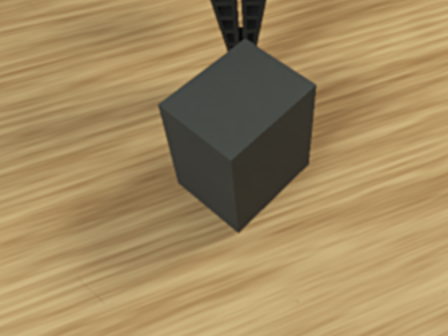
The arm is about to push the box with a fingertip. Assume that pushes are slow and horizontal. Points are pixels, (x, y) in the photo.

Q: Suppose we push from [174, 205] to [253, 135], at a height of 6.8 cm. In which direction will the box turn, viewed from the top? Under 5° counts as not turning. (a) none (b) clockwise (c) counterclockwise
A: c
